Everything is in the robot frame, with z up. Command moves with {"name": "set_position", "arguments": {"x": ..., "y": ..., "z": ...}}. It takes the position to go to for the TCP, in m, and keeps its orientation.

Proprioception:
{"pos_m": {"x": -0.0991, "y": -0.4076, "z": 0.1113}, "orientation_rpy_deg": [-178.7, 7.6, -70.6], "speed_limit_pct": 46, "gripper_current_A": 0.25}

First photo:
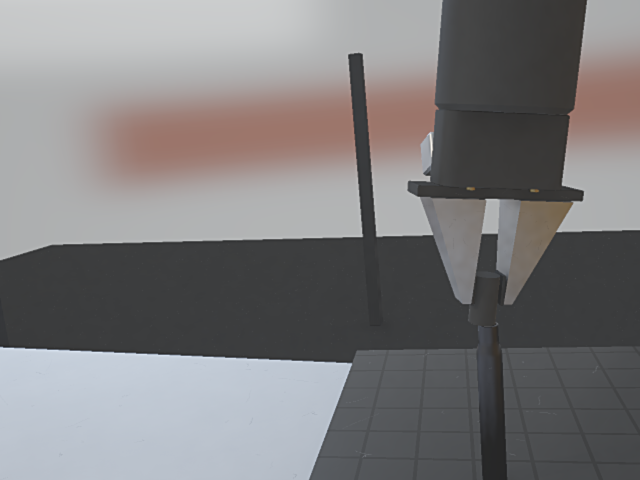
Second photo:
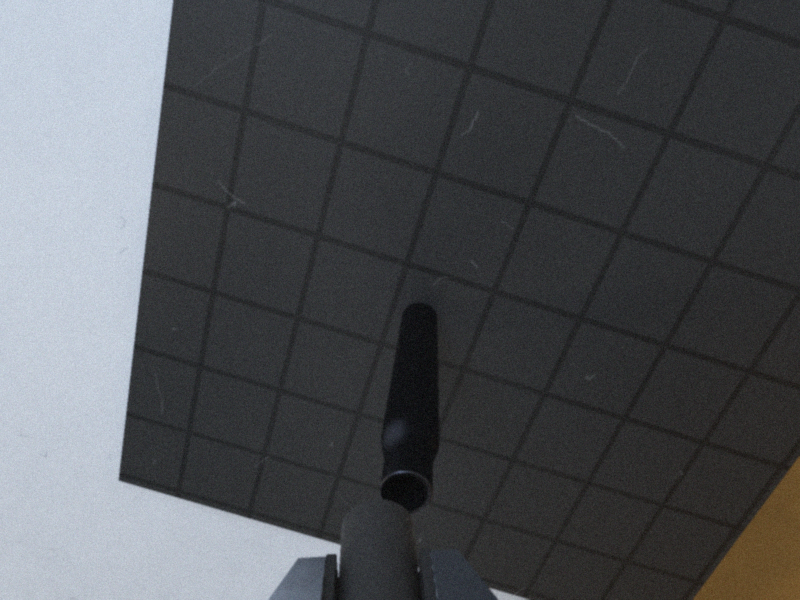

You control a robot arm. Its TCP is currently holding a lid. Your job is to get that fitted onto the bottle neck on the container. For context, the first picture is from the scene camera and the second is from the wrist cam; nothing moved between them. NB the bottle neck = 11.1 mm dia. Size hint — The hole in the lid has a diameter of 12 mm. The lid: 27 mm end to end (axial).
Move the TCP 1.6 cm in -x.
{"name": "set_position", "arguments": {"x": -0.1151, "y": -0.4076, "z": 0.1113}}
